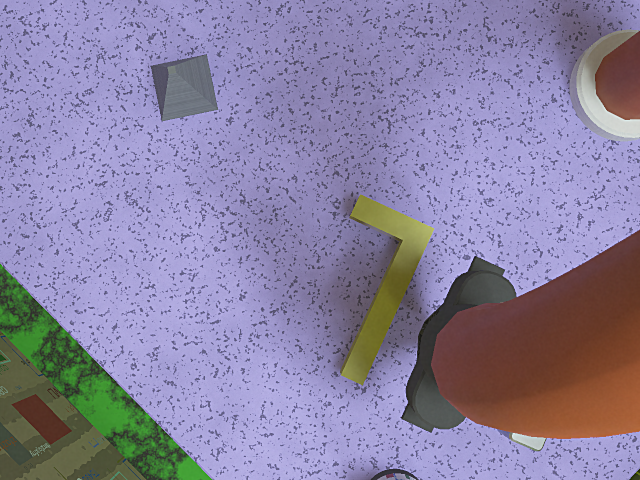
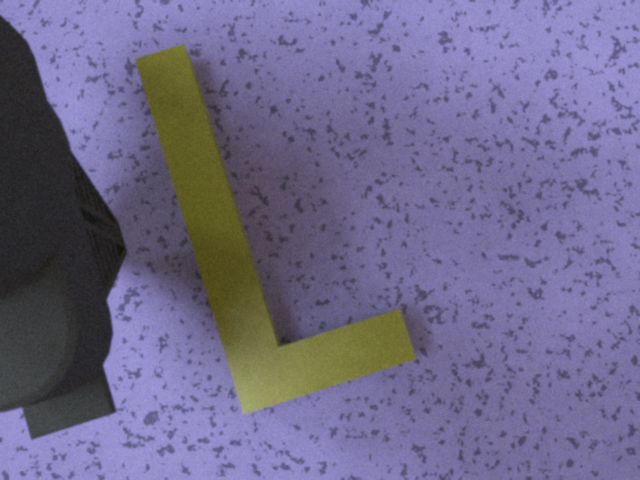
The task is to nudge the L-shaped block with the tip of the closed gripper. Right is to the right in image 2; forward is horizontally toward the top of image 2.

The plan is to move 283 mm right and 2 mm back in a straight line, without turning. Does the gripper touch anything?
Yes
